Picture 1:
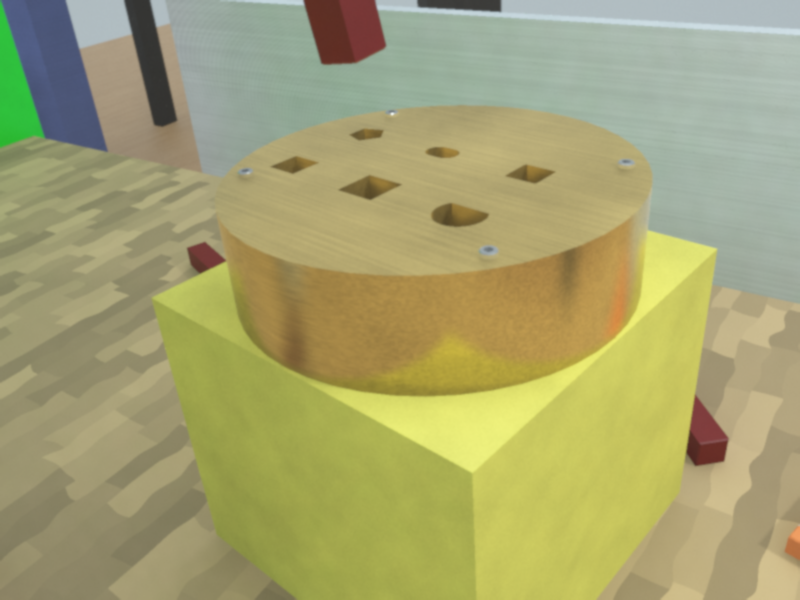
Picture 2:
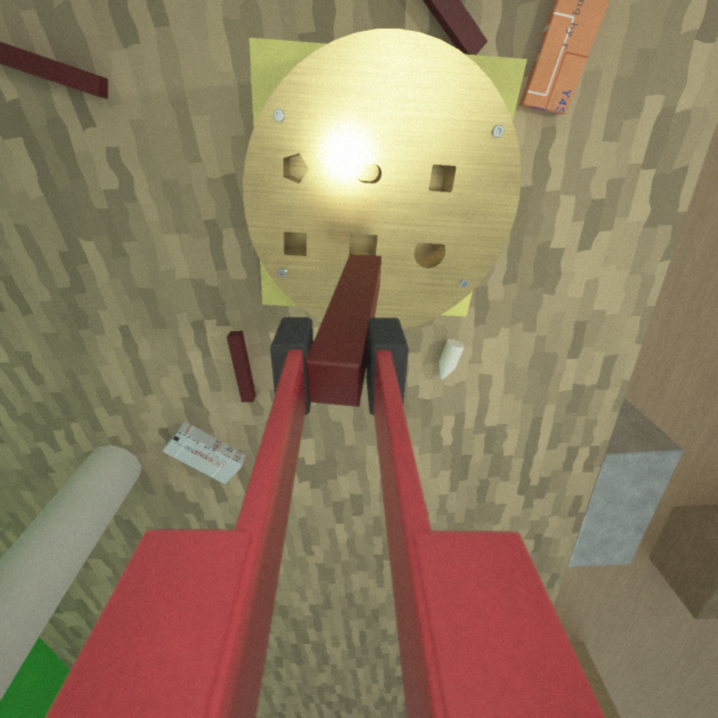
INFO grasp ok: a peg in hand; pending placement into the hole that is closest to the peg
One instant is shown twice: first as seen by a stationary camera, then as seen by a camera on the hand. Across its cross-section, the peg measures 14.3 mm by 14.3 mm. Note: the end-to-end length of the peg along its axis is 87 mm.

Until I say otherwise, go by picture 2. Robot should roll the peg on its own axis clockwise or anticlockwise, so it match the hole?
clockwise
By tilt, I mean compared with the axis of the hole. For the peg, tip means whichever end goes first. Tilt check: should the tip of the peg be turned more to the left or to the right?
left
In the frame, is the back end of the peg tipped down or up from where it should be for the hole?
down
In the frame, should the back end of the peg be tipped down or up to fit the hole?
up
